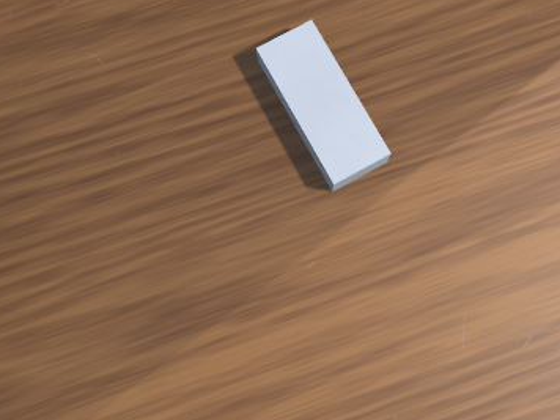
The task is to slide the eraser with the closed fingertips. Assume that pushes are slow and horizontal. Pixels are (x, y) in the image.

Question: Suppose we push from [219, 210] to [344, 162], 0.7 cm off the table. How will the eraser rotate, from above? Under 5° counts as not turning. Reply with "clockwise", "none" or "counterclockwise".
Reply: counterclockwise

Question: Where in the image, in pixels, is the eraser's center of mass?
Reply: [322, 105]

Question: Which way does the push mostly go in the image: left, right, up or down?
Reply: right
